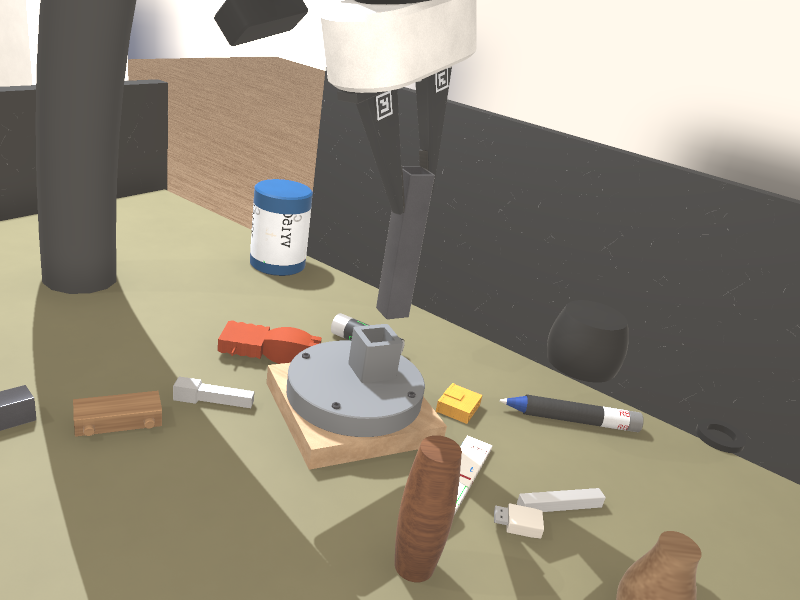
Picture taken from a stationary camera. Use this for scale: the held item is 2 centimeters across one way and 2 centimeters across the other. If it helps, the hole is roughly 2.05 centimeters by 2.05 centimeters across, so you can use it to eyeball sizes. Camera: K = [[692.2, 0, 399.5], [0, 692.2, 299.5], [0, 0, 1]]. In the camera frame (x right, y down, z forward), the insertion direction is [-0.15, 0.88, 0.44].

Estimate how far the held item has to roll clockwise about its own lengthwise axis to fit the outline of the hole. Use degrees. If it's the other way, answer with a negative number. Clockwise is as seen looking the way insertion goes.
2

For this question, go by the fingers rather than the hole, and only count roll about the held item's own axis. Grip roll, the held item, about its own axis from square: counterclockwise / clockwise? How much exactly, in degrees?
clockwise, 27°

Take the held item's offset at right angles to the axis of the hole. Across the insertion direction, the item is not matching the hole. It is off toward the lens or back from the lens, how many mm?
Back from the lens, 4.6 mm.

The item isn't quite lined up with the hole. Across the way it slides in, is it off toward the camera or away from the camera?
away

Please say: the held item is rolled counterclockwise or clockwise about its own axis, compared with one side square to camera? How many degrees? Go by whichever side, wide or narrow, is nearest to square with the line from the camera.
counterclockwise, 31°
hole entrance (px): [377, 334]
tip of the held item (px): [392, 312]
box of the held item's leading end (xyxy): [375, 305, 409, 319]
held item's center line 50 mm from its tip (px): [402, 253]
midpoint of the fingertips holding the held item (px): [413, 203]
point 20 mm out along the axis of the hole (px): [381, 312]
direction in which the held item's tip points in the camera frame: [-0.15, 0.88, 0.44]
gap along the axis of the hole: 0.0195 m
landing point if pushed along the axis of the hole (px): [388, 333]
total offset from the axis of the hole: 0.0094 m
